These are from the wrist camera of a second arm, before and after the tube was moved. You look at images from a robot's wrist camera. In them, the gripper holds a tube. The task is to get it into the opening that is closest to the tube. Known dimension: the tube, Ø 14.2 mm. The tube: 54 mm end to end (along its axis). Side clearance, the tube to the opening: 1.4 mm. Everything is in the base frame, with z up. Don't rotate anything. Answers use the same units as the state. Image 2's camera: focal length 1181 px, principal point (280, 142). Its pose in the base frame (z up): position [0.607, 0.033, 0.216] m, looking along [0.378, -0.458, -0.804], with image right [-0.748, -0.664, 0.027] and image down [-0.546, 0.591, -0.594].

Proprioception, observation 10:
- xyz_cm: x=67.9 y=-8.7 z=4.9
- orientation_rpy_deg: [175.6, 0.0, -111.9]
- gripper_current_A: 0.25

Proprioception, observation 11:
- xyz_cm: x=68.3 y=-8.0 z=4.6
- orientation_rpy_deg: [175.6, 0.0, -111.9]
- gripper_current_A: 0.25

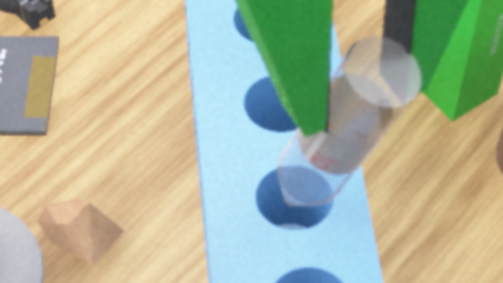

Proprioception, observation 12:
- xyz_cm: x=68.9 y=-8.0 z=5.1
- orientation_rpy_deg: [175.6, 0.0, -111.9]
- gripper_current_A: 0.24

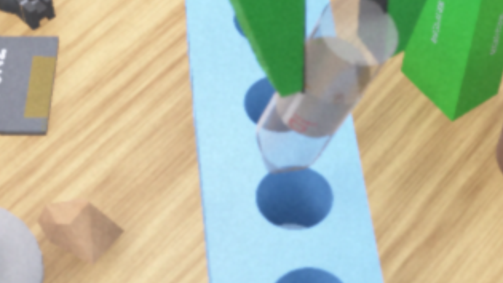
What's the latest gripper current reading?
0.24 A

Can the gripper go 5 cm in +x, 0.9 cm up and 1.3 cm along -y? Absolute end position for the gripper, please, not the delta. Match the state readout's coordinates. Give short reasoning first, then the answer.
Now at x=68.9 y=-8.0 z=5.1
Move by x=5.0 y=-1.3 z=0.9
x: 68.9 + 5.0 = 73.9
y: -8.0 - 1.3 = -9.3
z: 5.1 + 0.9 = 6.0
So: x=73.9 y=-9.3 z=6.0

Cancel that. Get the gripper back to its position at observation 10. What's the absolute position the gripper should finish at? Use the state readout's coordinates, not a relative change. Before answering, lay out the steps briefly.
Now at x=68.9 y=-8.0 z=5.1
Move by x=-1.0 y=-0.7 z=-0.2
x: 68.9 - 1.0 = 67.9
y: -8.0 - 0.7 = -8.7
z: 5.1 - 0.2 = 4.9
So: x=67.9 y=-8.7 z=4.9
